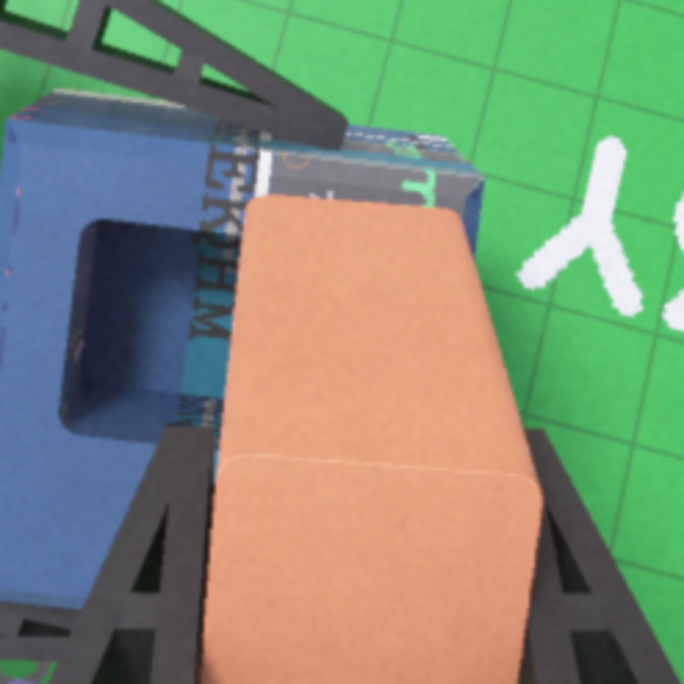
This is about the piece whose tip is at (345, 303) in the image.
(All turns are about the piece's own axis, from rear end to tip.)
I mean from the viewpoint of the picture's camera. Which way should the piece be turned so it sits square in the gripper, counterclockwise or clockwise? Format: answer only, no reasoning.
Counterclockwise

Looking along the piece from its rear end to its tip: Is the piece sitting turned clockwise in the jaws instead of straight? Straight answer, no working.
Yes

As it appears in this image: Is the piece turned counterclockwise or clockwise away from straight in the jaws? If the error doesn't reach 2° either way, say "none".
Clockwise
